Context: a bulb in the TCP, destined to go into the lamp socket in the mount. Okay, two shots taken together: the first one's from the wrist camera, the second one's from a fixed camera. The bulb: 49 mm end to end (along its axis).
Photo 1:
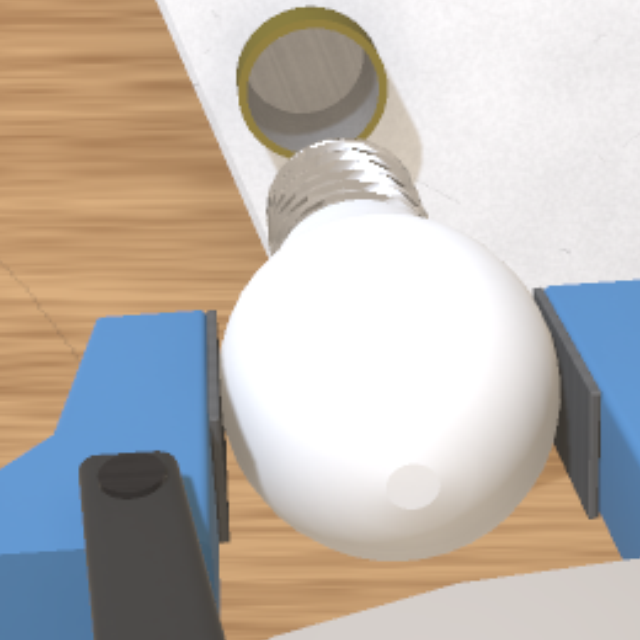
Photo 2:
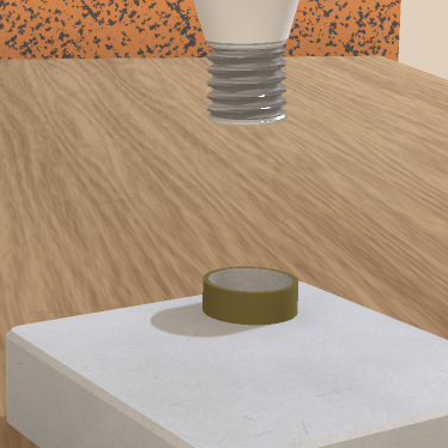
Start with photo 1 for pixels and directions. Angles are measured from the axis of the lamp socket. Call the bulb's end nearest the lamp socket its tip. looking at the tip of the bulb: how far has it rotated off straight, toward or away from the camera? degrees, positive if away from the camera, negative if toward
-2°
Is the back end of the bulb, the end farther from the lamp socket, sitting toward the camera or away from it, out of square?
Away from it
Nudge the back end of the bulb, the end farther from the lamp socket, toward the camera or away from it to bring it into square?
Toward the camera
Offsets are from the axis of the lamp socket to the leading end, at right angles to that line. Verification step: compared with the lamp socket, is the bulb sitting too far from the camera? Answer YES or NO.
YES
